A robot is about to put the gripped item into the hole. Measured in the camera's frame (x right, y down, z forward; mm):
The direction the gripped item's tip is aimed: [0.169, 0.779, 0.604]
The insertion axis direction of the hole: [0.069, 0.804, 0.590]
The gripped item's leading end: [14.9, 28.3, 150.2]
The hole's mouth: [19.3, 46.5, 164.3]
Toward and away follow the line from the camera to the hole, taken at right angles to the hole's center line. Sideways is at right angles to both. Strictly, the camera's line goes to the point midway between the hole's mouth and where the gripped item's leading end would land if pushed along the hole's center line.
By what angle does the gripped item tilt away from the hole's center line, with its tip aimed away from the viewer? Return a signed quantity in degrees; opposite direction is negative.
2
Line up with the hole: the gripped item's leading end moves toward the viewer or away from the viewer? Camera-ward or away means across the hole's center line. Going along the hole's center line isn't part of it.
Away
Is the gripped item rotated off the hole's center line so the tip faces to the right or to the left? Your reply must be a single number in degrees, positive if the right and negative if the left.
6
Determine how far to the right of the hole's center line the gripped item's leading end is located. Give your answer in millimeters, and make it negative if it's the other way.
-2.7
